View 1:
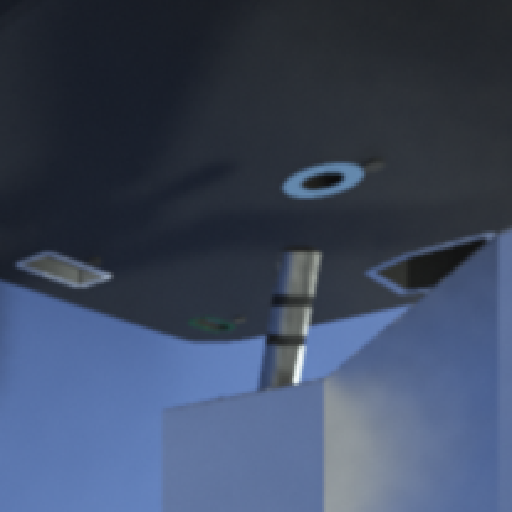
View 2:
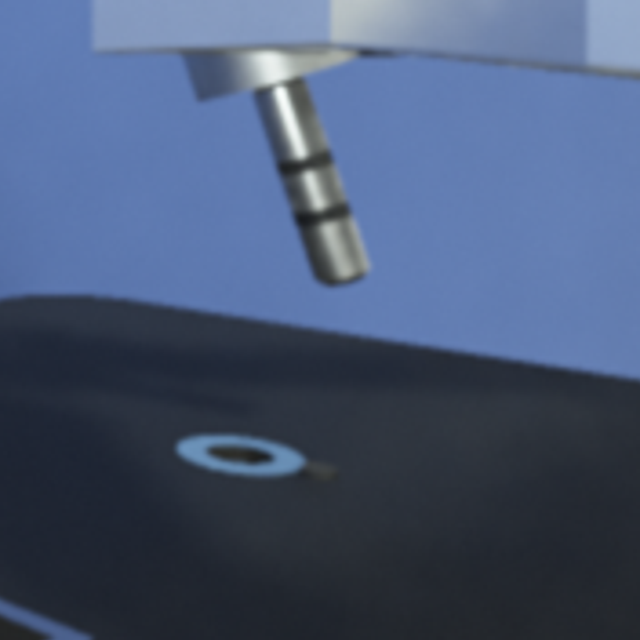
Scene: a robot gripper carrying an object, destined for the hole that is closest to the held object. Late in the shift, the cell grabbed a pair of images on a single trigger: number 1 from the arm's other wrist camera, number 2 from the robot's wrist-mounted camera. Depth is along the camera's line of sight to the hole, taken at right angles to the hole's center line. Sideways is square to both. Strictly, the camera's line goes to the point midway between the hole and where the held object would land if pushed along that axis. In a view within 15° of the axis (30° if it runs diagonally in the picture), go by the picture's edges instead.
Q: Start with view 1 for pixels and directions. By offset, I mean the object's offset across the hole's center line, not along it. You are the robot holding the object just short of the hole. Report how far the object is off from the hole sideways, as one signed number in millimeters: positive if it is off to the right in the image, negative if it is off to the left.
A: -1.9 mm
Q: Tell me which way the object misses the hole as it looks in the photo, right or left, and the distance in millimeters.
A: Left, 1.9 millimeters
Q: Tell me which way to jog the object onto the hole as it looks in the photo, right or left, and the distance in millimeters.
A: Right, 1.9 millimeters
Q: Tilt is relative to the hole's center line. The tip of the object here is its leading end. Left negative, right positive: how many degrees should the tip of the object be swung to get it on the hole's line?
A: -10°
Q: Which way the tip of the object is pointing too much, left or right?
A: It points too much to the right.
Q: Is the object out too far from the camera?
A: No
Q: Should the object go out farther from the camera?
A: Yes
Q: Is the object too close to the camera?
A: Yes.
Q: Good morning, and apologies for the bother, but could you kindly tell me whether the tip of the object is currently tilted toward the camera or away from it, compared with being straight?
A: Toward
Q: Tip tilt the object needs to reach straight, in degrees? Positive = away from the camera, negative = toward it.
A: +15°
